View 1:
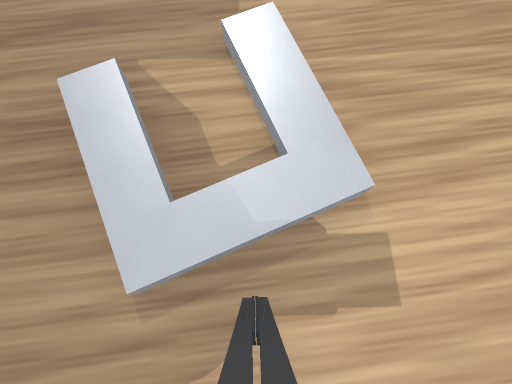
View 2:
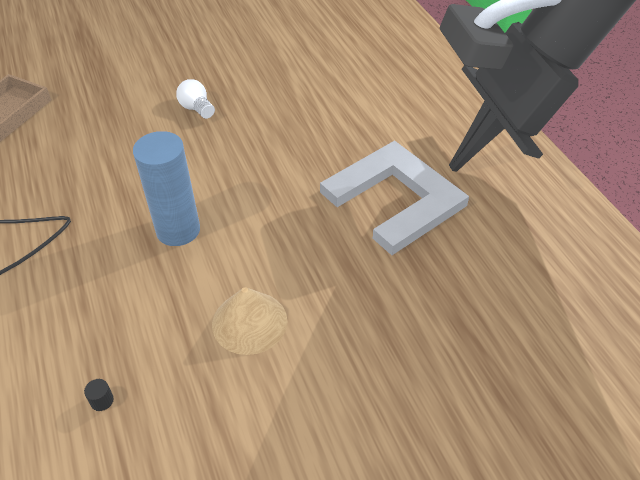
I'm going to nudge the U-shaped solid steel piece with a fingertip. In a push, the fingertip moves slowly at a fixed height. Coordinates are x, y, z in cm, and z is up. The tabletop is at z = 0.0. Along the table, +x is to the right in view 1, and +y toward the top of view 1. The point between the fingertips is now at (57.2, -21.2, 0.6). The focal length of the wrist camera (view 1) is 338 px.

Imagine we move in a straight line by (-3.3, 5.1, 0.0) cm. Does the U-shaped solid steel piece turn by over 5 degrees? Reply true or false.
true

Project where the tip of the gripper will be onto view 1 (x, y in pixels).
(174, 173)

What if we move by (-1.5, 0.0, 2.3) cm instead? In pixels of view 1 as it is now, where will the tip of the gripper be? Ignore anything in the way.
(206, 305)

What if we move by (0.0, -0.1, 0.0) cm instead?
(255, 305)
